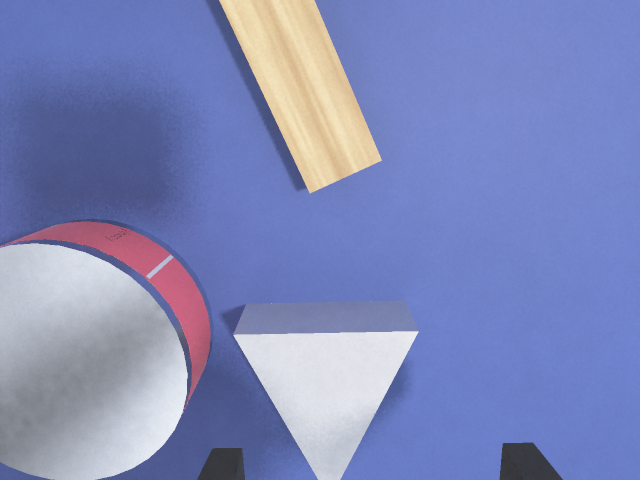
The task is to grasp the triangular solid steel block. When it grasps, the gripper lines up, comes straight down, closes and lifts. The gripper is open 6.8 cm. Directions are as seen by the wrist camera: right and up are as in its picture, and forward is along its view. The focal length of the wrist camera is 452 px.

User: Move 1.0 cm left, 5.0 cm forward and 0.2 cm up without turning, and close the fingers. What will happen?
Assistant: It's held firmly, and lifts cleanly.

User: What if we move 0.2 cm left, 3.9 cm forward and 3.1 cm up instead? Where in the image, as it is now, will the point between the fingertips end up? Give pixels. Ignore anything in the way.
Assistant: (352, 324)

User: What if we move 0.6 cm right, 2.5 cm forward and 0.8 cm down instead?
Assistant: (382, 455)
